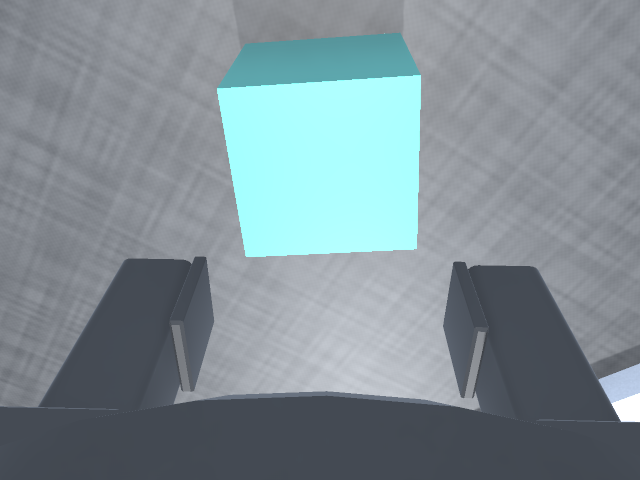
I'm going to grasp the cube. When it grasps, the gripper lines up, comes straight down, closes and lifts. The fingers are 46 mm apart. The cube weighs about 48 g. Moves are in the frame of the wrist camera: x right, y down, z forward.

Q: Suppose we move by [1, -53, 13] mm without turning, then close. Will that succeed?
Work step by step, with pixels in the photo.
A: Open fingertips: [225, 43] and [436, 46]
Their height above the table: 14 mm
Way in: clear.
The fingers overlap it by 23 mm from their tips.
Width at the pads: 37 mm
Once gripped, the pads press on it head-on.
Weight: about 48 g
Center of mass: [326, 140], 18 mm horizontally from the middle of where it's gripped
The pads can hold that.
Answer: Yes

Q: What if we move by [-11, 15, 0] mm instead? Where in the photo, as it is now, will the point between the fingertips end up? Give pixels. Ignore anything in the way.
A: [274, 368]

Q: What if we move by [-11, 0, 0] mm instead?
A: [272, 291]
